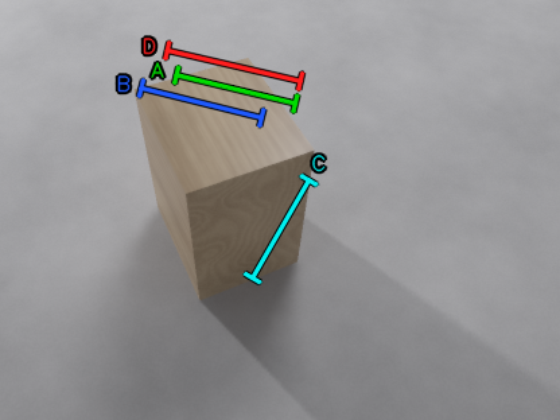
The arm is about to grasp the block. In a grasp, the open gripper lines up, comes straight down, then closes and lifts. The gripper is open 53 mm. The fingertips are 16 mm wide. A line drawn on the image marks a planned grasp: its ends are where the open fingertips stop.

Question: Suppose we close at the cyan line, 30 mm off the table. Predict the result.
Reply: It slips out as the fingers close.
